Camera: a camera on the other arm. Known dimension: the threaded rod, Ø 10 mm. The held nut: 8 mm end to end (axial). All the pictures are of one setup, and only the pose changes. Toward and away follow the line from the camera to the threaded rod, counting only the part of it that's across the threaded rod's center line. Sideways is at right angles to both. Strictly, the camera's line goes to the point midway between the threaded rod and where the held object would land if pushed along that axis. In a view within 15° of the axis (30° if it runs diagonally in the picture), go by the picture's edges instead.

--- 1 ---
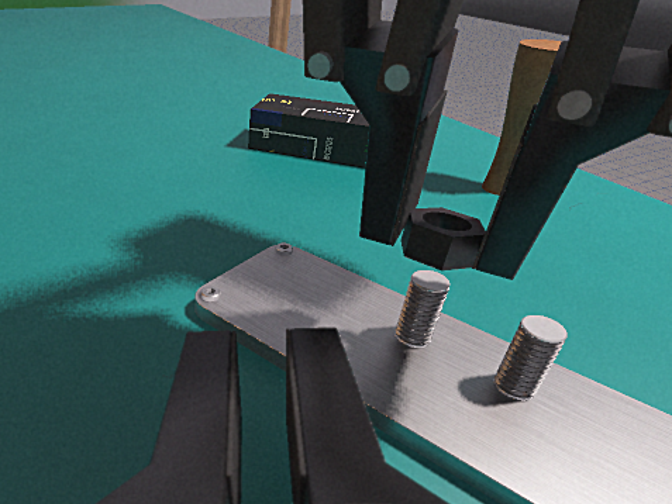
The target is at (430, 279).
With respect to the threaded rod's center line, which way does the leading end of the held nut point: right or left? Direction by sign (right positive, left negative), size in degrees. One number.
0
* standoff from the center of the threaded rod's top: 10.3 mm

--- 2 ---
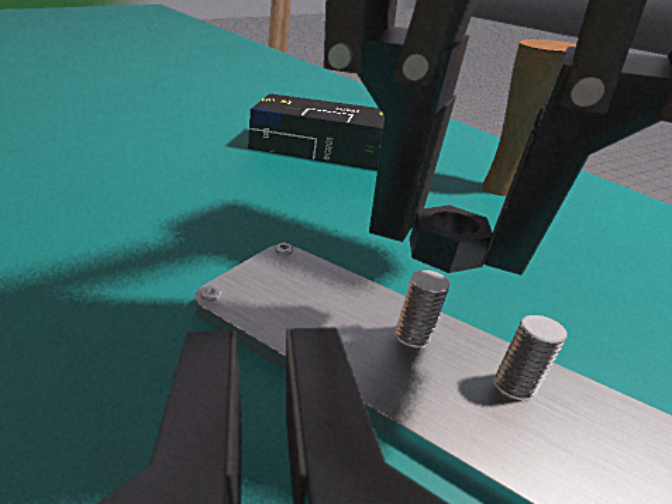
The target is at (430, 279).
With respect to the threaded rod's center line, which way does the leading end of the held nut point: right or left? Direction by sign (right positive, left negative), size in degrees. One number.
0
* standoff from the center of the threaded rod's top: 9.3 mm

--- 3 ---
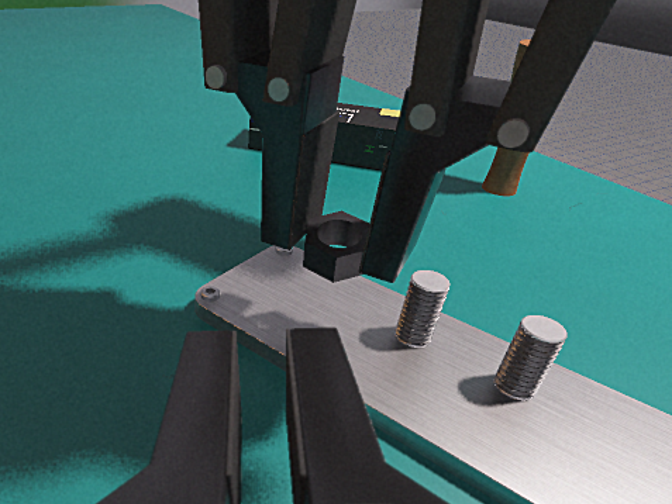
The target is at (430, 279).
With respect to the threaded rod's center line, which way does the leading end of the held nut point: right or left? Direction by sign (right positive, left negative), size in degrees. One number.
+1
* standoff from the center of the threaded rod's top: 3.4 mm

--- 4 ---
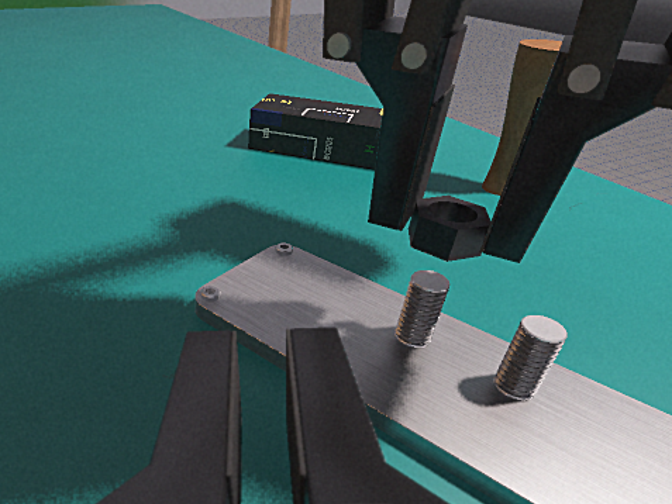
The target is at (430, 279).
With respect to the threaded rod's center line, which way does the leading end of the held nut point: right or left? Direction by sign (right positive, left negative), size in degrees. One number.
0
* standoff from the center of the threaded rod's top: 10.9 mm

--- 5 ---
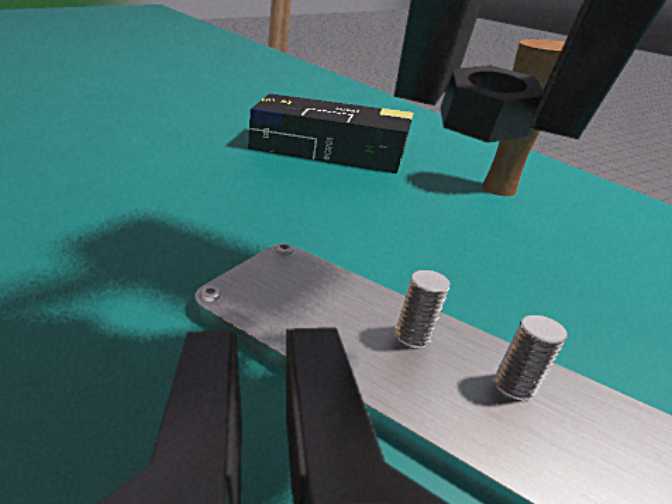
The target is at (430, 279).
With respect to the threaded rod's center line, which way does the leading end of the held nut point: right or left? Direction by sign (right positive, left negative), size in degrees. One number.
-3
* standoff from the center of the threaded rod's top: 40.9 mm
